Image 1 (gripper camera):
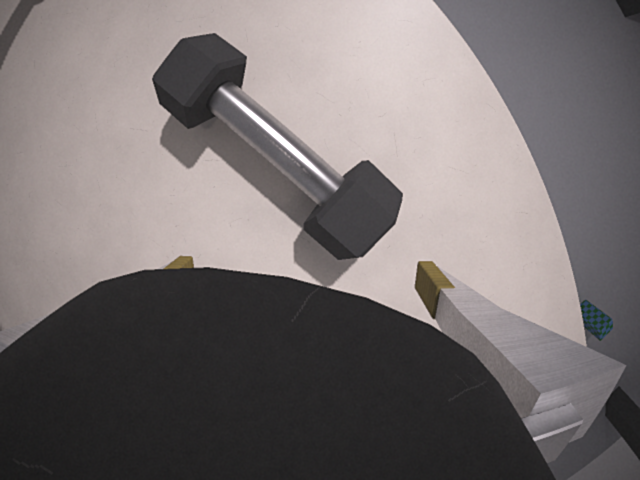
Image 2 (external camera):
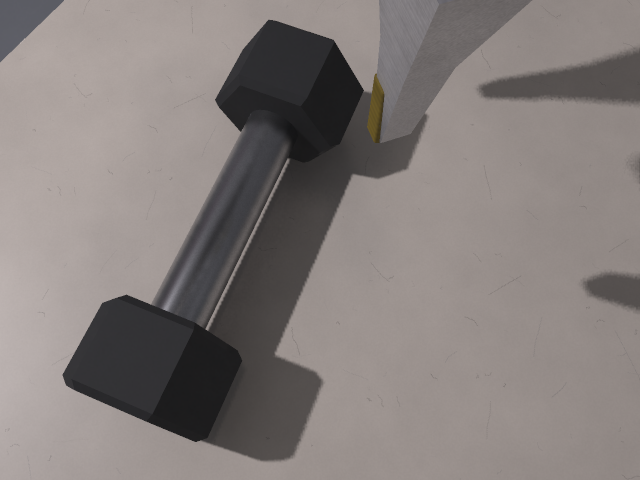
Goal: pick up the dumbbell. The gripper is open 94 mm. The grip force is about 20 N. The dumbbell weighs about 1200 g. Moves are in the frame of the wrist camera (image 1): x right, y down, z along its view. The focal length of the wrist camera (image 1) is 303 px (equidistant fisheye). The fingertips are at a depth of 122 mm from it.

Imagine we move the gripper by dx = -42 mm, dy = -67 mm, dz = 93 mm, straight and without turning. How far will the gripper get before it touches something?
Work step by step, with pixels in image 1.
Path of the gripper's tip: [302, 273] to [253, 168]
Height above the table: 109 mm to 1 mm
After 62 mm, a finger hits the dumbbell at [354, 215].
Answer: About 62 mm
